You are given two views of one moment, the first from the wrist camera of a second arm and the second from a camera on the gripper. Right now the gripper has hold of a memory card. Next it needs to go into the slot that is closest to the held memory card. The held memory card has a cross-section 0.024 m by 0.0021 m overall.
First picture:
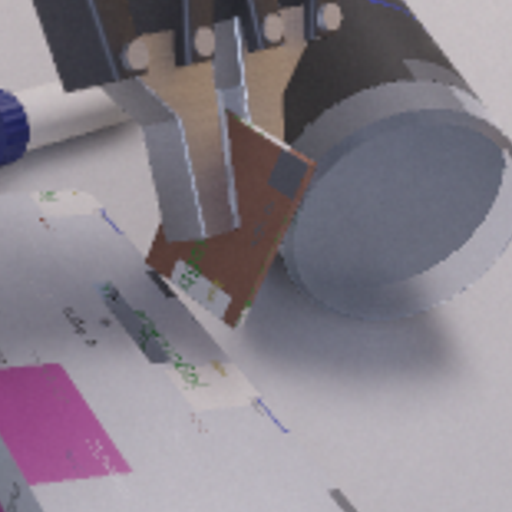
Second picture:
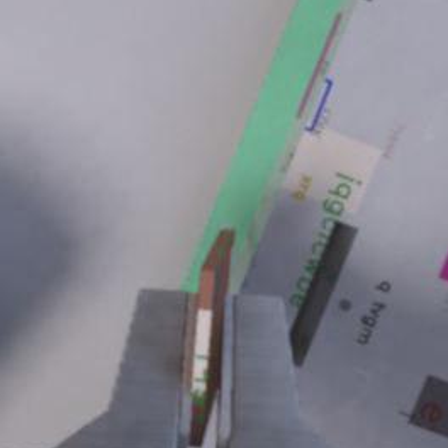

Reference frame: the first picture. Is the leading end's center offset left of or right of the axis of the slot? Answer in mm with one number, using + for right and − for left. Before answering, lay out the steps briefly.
Leading end at [191, 294], slot at [130, 321]
Gap along the axis ≈ 0.7 mm
Pushed straight in, it lands at [190, 297]
Its miss has a component of 51.4 px right
Scale that way ≈ 5.55 px/mm
Offset = 51.4 / 5.55 = 9.3 mm
Final answer: 9.3

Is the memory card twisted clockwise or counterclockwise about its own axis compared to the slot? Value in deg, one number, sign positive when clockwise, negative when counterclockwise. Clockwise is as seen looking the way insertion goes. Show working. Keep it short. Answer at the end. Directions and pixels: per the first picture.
Across its leading end, its midline runs from [148, 262] to [237, 329]
Matched to the slot, that would run from [162, 261] to [222, 330]
So it's rolled about 17° counterclockwise
Final answer: -17

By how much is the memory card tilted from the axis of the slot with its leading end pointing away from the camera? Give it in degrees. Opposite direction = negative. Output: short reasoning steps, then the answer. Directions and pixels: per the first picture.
If it were straight, the memory card would be seen about 61° from end-on
It's seen about 65° from end-on
Its back end leans 65 - 61 = 4° away from the camera, so its leading end points toward the camera
Final answer: -4

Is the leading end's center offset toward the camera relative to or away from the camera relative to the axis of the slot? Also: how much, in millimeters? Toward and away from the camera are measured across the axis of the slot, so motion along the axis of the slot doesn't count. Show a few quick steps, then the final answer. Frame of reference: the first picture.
The first picture: leading end at [191, 294], slot at [130, 321]
The second picture: leading end at [223, 295], slot at [318, 294]
Let g be the gap along the axis, d the offset away from the first picture's camera, and s the offset to the right in the first picture
s ≈ 9.3 mm
In the first picture it looks 7.2 mm out along the axis: 0.86 g + 0.51 d - 0.01 s = 7.2
In the second picture it looks -14.8 mm across the axis (right is positive): -0.98 d - 0.19 s = -14.8
Solving: g = 0.6 mm, d = 13.3 mm
Final answer: away, 13.3 mm
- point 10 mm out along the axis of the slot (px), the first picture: [143, 272]
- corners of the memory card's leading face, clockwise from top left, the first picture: [144, 262], [151, 261], [241, 328], [233, 330]
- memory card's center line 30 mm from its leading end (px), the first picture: [256, 142]
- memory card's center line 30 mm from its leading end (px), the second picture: [202, 354]
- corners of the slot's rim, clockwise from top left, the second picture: [335, 219], [358, 228], [300, 368], [277, 360]
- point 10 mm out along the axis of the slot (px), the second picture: [326, 314]
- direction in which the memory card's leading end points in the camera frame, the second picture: [0.05, -0.04, 1.00]
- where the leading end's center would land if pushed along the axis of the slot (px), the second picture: [223, 293]

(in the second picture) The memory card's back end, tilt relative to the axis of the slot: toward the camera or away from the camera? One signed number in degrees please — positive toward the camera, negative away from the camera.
4

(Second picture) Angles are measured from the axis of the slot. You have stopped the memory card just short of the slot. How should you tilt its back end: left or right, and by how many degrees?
Right, 6°

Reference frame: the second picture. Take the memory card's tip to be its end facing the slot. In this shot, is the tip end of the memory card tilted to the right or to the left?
It's tilted to the right.

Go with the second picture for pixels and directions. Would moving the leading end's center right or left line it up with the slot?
right
